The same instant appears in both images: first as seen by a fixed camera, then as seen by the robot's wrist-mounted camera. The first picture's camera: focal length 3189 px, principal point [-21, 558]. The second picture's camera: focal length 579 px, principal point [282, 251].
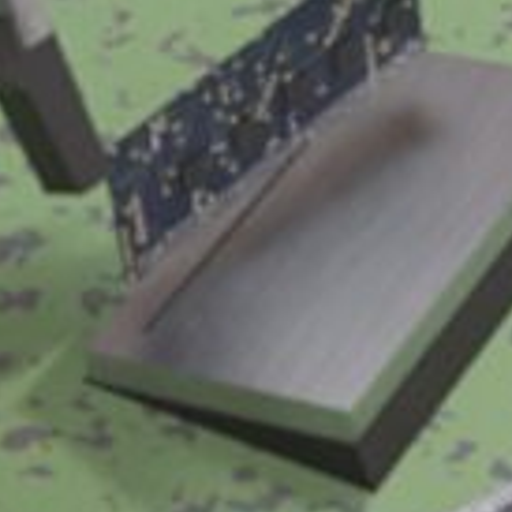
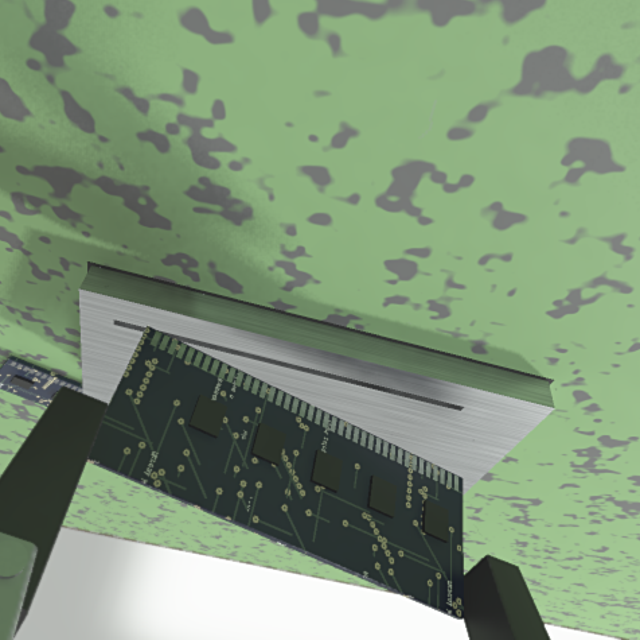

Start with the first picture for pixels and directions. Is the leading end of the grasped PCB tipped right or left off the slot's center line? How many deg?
0°

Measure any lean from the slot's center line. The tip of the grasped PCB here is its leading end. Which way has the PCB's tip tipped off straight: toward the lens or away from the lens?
Away from the lens, by 5°.

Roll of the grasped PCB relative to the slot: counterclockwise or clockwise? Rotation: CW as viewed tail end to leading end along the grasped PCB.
Clockwise

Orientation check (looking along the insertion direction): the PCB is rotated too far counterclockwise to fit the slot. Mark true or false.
False

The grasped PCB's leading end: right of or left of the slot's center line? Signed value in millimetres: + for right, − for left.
7

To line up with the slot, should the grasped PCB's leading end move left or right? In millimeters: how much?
7 mm left

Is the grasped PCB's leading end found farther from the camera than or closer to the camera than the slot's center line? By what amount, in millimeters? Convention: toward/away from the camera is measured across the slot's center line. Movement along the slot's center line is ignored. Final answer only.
4 mm farther

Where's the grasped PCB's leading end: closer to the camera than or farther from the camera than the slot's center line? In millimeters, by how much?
4 mm farther
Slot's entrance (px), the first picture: [250, 207]
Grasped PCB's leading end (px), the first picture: [279, 161]
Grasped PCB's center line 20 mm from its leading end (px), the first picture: [266, 78]
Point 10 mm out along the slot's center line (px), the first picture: [243, 164]
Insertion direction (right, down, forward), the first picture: [0.18, 0.75, 0.64]
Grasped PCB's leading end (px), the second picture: [313, 406]
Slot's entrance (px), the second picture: [291, 366]
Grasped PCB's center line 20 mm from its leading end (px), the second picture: [295, 492]
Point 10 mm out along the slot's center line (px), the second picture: [285, 403]
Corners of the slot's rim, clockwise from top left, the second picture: [120, 321], [457, 405], [454, 409], [120, 326]
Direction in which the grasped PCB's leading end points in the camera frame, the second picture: [0.21, -0.68, 0.70]
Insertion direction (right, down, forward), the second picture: [0.14, -0.68, 0.72]
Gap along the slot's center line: 7 mm
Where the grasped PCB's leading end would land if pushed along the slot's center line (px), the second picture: [315, 381]
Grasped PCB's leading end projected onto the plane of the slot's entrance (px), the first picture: [283, 190]

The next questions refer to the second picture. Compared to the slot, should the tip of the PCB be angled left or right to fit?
Left.

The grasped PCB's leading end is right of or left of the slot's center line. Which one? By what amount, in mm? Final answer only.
6 mm right

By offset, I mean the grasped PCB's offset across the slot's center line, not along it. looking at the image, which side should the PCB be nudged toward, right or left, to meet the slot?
left

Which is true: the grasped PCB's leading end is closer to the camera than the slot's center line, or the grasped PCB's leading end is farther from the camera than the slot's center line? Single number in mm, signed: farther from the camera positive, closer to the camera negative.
5

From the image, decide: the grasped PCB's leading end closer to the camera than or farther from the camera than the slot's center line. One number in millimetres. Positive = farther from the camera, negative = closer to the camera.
5
